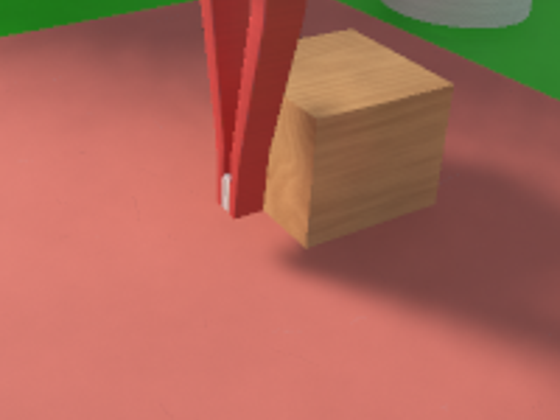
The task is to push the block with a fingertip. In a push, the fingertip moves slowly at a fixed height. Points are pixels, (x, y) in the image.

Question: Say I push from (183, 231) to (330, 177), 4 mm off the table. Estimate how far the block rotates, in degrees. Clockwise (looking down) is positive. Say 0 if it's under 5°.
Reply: 0
